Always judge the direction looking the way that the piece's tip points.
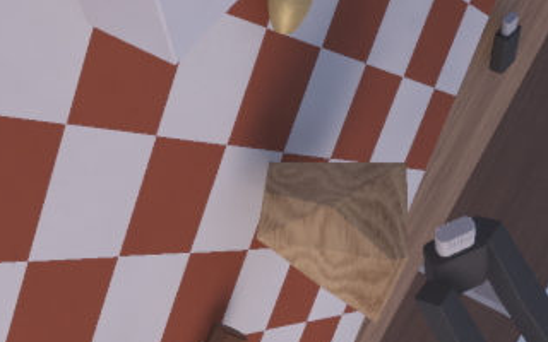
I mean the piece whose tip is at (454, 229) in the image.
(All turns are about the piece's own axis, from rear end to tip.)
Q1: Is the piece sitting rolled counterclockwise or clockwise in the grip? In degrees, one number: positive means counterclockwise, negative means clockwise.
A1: 30.0
